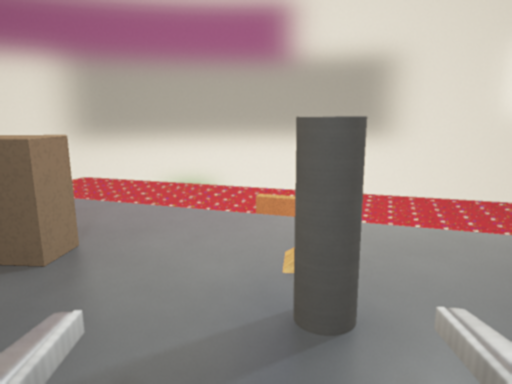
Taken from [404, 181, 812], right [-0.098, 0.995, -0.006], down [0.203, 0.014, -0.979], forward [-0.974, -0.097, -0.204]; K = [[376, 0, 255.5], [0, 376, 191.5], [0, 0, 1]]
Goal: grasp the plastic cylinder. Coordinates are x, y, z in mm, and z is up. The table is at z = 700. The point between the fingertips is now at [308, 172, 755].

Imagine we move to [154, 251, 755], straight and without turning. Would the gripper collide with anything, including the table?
Yes.

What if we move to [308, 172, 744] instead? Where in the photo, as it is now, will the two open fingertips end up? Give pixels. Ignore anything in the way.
[87, 355] and [431, 352]

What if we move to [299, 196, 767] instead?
[174, 273] and [511, 270]
